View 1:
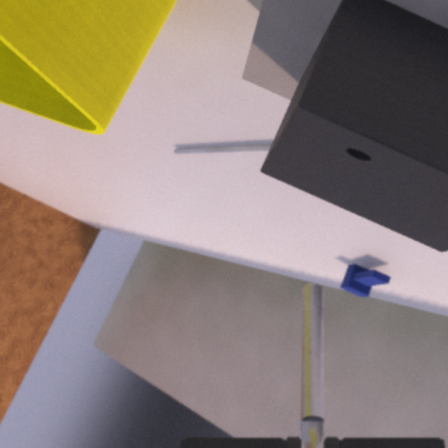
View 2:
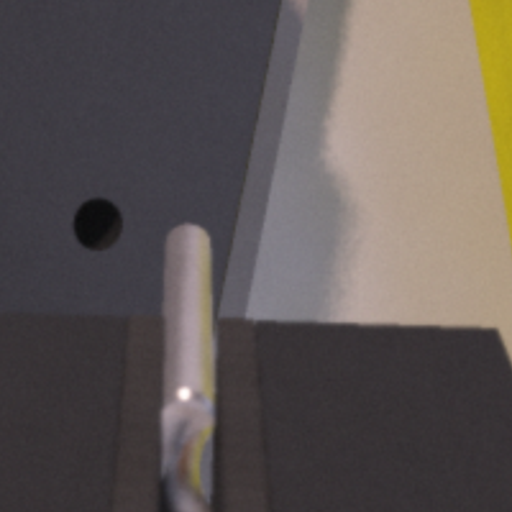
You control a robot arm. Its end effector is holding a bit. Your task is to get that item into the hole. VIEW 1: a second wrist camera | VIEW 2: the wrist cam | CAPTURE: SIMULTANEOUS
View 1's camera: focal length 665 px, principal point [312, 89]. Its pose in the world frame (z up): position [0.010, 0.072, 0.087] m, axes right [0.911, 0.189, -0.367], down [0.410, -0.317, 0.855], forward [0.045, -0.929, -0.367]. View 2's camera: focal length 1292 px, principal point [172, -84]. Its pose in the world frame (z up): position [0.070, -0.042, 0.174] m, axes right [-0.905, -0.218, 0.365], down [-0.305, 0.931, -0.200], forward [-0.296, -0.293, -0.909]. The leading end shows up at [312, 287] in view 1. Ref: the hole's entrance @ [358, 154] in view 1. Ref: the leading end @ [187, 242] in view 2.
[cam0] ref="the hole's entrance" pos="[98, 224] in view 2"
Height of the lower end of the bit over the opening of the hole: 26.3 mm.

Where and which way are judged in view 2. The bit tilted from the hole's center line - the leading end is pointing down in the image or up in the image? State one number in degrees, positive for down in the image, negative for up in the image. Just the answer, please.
-28
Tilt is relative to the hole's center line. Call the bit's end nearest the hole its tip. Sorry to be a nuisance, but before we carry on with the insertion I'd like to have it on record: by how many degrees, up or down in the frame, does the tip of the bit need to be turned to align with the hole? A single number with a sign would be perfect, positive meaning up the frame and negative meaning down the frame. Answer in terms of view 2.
-28°
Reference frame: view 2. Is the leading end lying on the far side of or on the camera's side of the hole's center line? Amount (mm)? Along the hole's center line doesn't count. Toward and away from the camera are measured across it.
camera's side, 0.9 mm
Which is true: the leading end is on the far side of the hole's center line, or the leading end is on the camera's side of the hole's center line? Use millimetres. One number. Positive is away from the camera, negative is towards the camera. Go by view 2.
-0.9
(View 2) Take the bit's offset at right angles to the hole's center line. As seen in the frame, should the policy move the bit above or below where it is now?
Above
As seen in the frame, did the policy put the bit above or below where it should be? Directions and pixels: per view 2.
Below
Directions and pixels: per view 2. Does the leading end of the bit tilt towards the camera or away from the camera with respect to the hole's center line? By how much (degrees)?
away, 21°
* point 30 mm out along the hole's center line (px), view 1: [300, 306]
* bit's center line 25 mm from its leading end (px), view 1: [312, 435]
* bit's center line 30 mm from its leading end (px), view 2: [186, 488]
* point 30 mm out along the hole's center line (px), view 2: [216, 230]
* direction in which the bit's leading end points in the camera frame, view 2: [0.02, -0.24, 0.97]
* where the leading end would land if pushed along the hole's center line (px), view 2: [88, 235]
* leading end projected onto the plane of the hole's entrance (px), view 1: [363, 154]
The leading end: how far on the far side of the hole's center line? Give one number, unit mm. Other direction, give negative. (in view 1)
-1.1
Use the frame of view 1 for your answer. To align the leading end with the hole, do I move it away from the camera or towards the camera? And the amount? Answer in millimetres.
away, 1.1 mm
